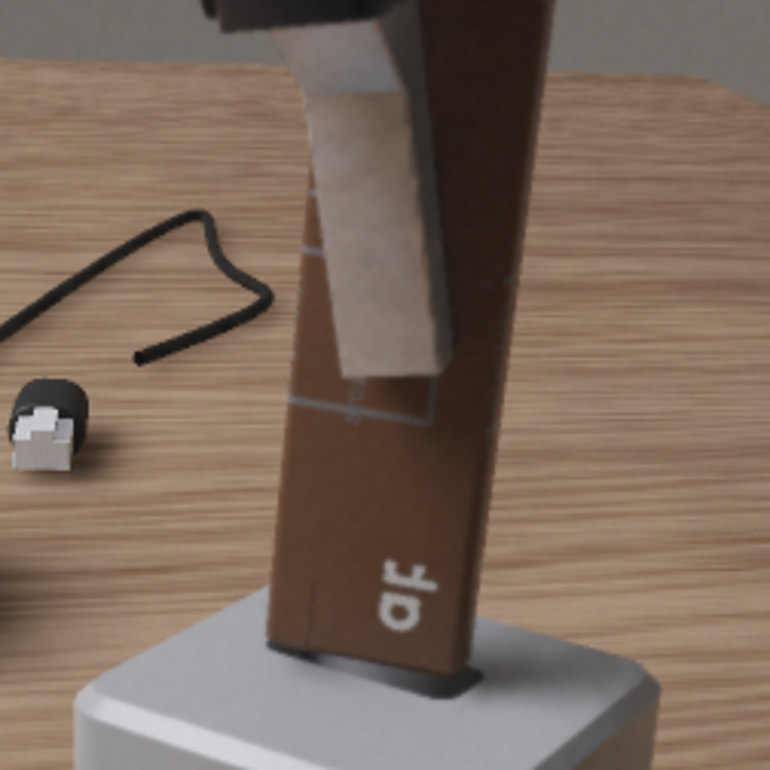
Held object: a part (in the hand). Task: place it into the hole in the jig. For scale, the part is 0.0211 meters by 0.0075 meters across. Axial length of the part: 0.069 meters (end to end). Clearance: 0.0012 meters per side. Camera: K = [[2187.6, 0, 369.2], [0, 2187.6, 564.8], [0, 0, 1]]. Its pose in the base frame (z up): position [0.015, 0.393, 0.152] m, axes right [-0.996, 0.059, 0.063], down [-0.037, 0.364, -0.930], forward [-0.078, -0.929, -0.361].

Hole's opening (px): [374, 660]
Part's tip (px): [367, 652]
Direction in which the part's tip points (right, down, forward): [-0.10, 0.94, 0.33]
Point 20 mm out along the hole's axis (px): [386, 482]
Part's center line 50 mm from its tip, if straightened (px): [400, 177]
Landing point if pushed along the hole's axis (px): [366, 670]
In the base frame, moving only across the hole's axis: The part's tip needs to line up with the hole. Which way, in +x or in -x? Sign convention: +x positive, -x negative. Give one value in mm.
-1
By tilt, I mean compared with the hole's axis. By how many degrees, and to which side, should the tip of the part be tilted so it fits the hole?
2° to the right
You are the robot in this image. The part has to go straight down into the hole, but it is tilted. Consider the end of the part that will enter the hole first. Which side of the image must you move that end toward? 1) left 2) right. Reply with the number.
2
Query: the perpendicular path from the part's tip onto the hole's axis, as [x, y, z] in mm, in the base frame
[-1.0, -2.9, 0.0]
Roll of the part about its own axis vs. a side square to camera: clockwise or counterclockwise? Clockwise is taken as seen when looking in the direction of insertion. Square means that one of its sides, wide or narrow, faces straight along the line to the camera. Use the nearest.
Clockwise
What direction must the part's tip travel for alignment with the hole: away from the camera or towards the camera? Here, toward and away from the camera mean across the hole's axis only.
Away
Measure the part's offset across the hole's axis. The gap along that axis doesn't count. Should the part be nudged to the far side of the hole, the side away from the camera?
Yes
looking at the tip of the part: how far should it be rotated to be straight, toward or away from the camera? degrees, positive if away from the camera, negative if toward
+2°
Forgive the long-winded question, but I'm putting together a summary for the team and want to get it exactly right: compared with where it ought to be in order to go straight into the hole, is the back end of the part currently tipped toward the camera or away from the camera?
Away
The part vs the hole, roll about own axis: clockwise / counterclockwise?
Counterclockwise
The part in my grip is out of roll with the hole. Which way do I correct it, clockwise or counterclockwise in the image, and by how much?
Clockwise, by 16°.
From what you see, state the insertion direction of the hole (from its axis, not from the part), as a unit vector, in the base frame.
[0.00, 0.00, -1.00]
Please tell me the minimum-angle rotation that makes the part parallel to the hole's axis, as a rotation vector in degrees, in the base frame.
[-1, 2, 0]
